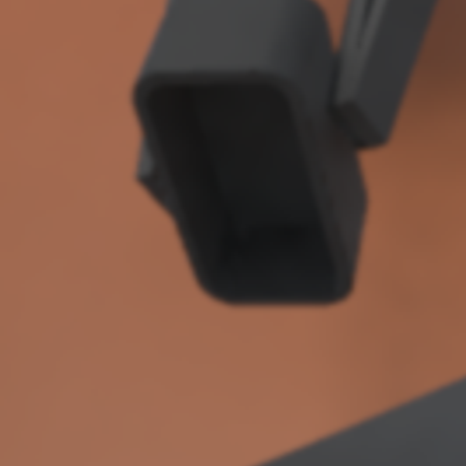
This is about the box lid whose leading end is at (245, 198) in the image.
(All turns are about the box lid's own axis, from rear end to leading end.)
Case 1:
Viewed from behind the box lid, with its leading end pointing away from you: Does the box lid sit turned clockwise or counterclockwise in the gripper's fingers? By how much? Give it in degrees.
counterclockwise, 21°

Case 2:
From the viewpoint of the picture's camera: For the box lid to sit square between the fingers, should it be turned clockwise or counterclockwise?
counterclockwise
